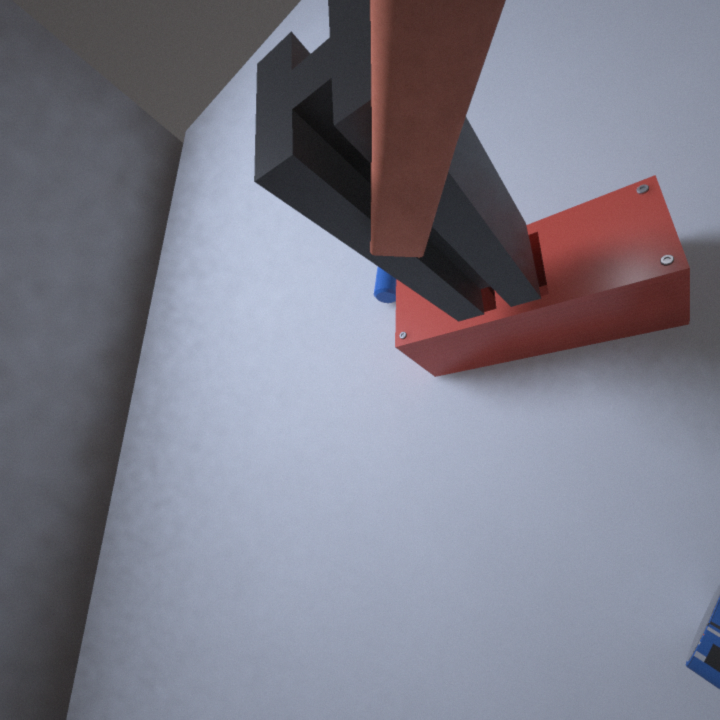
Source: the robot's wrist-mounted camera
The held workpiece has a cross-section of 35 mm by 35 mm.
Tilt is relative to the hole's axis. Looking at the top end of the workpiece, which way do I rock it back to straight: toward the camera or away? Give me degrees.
Away from the camera, 10°
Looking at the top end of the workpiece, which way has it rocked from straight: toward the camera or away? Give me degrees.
Toward the camera, 10°
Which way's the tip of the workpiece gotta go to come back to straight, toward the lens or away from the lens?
Toward
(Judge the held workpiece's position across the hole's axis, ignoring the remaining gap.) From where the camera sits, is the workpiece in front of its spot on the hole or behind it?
in front
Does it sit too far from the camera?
No.
